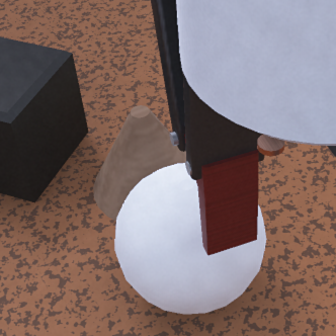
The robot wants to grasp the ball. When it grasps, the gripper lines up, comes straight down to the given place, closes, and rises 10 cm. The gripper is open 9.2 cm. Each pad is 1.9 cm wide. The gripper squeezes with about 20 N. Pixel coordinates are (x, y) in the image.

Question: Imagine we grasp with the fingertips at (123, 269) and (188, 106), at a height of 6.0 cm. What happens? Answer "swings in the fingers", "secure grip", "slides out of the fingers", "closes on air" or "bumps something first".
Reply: slides out of the fingers
